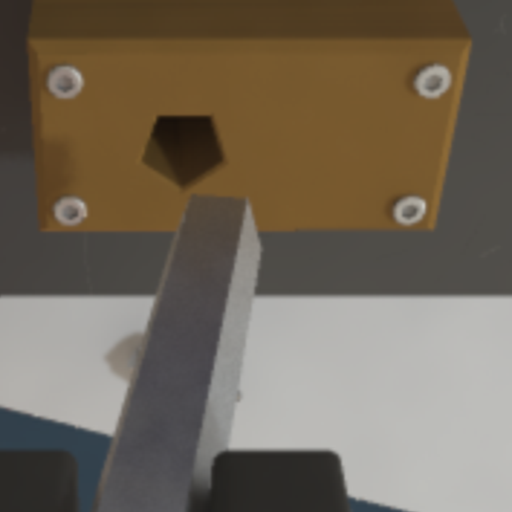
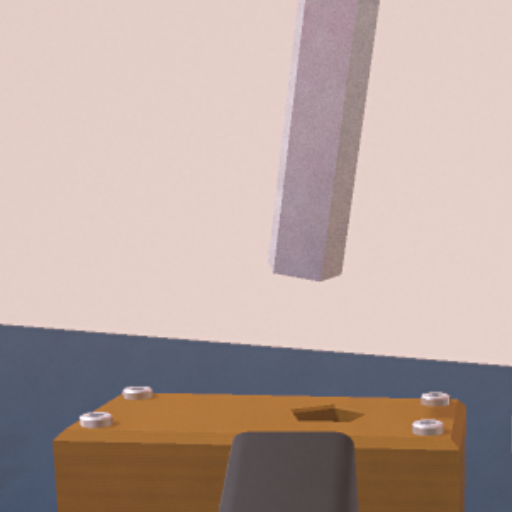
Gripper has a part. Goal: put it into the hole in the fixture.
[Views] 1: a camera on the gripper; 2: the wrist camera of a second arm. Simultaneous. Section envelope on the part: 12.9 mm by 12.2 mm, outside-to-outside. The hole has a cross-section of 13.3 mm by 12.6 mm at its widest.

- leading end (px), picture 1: (217, 232)
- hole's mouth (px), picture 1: (182, 150)
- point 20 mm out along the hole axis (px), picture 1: (187, 217)
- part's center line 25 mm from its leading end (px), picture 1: (197, 317)
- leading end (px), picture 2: (302, 270)
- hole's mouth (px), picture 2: (329, 413)
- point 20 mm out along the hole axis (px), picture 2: (327, 299)
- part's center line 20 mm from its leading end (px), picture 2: (317, 151)
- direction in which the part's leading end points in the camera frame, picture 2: [-0.17, 0.92, 0.36]
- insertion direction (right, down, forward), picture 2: [-0.01, 0.97, 0.24]
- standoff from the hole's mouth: 0.0250 m
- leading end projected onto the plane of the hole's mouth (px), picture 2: (305, 413)
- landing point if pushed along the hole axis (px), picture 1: (208, 146)
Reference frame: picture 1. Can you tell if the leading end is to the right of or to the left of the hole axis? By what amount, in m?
0.0041 m right
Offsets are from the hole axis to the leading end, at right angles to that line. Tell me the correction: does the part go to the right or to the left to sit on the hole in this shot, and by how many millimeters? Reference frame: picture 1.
To the left, 4.1 millimeters
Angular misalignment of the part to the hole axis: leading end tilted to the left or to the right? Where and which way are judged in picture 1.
right
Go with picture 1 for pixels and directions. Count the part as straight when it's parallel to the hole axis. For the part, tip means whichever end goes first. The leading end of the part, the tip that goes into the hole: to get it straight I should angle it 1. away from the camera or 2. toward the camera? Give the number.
2
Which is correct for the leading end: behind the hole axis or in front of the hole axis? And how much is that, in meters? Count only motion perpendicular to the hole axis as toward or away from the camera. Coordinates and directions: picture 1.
0.0002 m in front
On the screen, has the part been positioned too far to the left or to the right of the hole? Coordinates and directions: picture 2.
It has been positioned too far to the left.
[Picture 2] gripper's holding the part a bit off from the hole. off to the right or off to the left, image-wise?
to the left
